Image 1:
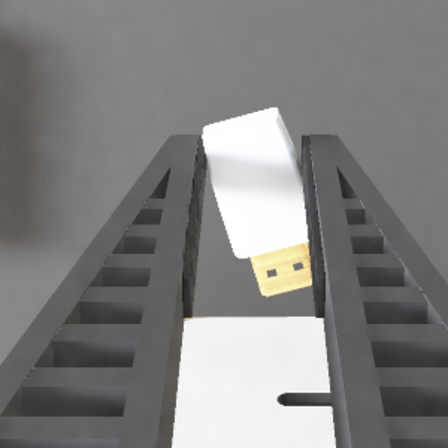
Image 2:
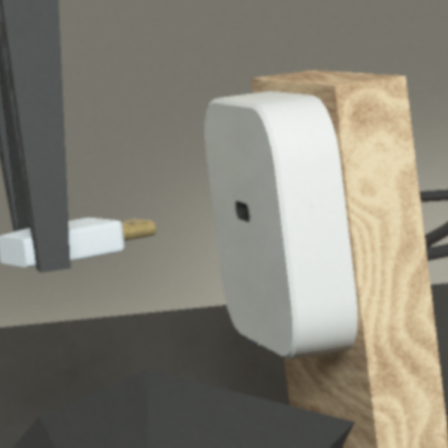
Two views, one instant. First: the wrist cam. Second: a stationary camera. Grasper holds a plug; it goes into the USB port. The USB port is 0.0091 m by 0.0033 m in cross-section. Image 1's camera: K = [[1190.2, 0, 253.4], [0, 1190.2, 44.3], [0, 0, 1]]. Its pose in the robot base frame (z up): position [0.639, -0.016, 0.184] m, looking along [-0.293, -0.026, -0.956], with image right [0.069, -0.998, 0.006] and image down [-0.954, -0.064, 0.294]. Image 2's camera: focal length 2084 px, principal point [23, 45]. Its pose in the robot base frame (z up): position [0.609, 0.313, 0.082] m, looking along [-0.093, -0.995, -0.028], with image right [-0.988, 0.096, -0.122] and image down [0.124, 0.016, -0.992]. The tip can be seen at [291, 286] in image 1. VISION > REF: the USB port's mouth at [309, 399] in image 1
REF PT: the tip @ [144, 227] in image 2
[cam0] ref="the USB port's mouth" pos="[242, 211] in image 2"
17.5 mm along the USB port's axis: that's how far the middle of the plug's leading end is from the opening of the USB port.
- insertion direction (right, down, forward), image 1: [0.00, 0.96, 0.29]
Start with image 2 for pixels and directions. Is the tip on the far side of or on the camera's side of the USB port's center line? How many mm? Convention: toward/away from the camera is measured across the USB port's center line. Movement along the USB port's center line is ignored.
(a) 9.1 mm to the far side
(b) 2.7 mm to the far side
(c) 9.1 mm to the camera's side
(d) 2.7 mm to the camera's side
d
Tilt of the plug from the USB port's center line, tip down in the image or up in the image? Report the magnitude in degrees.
up, 2°
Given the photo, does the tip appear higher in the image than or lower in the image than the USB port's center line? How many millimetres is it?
lower, 0.3 mm
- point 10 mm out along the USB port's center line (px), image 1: [310, 335]
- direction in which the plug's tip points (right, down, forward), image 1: [0.28, 0.92, 0.28]
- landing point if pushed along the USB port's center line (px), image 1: [290, 399]
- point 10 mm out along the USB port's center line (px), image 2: [184, 219]
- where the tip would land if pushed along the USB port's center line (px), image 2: [246, 212]
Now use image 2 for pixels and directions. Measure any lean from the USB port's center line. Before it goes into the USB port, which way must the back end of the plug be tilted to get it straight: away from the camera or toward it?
The back end must be tilted 16° away from the camera.
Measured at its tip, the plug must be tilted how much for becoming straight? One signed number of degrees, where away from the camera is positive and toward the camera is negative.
-16°
